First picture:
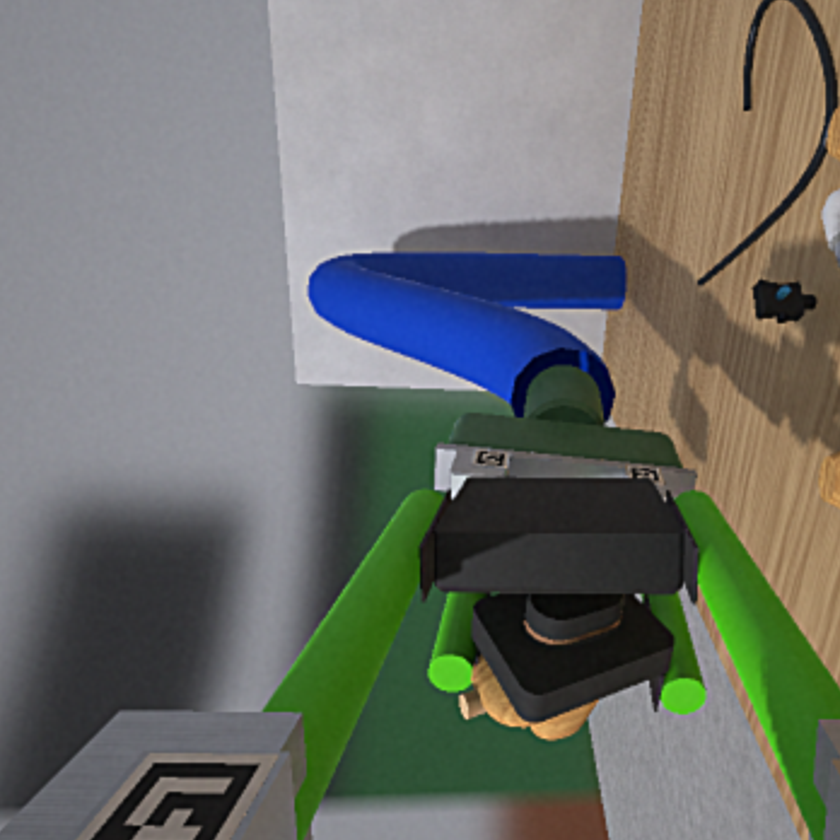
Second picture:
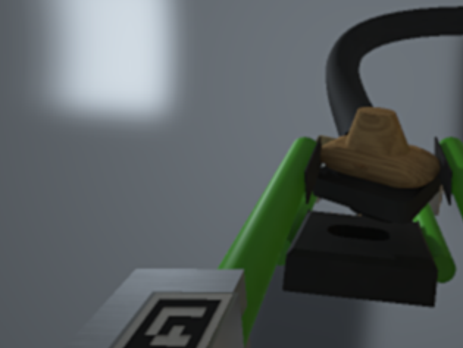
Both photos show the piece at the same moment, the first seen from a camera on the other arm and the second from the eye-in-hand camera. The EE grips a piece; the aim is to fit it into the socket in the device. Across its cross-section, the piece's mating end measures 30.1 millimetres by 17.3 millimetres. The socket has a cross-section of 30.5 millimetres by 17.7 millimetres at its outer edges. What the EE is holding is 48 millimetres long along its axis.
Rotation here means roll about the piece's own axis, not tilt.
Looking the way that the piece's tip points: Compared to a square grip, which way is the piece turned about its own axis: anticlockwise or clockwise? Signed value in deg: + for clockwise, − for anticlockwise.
+30
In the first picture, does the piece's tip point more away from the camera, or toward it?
toward
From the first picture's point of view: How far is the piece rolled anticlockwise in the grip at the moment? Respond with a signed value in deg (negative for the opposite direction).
+30
